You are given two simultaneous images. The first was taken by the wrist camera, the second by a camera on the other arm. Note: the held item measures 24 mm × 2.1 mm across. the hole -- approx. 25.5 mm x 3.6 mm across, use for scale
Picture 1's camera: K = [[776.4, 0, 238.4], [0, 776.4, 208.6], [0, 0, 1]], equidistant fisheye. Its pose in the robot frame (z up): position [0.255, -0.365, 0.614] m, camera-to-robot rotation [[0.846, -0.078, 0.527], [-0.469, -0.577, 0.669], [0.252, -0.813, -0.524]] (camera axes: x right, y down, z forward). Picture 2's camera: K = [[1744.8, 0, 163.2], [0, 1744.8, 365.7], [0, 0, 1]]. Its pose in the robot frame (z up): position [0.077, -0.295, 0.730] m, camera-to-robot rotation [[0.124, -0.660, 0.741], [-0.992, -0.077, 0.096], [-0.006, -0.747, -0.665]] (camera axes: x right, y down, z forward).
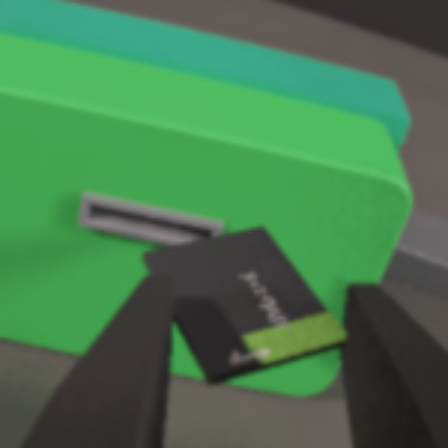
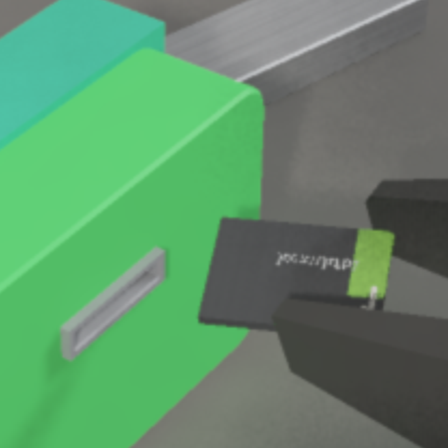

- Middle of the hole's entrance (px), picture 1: (149, 226)
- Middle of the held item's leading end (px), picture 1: (203, 242)
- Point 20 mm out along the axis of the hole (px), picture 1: (139, 288)
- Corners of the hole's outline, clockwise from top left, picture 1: (89, 205), (213, 232), (209, 246), (86, 219)
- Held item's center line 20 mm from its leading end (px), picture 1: (249, 312)
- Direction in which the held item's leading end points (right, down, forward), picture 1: [-0.41, -0.55, 0.73]
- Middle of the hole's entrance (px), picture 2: (118, 304)
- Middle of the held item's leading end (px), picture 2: (209, 269)
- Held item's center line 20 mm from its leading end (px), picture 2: (319, 279)
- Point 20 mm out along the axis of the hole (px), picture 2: (207, 346)
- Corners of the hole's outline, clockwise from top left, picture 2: (75, 333), (159, 262), (159, 277), (76, 349)
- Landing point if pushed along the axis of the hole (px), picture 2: (149, 242)
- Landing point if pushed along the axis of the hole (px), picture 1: (206, 202)
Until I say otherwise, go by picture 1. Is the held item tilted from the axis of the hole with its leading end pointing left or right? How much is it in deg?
24° left
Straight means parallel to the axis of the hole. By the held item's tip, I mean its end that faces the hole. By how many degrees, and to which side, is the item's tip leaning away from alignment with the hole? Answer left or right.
24 degrees, left
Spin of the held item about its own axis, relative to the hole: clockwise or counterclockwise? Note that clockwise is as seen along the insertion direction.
Counterclockwise
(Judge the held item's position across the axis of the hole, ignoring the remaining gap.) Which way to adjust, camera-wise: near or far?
Far.
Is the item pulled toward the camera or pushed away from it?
pulled
